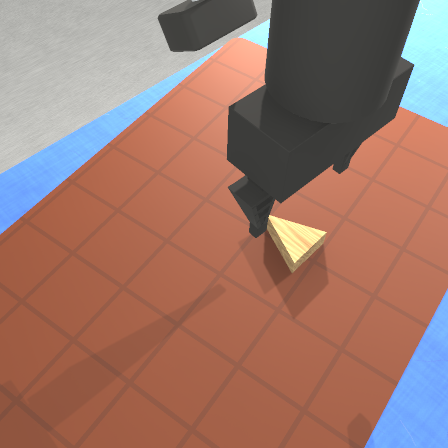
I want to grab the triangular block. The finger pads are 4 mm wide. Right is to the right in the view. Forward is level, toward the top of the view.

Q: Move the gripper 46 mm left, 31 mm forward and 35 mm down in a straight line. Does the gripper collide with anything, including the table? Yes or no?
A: No
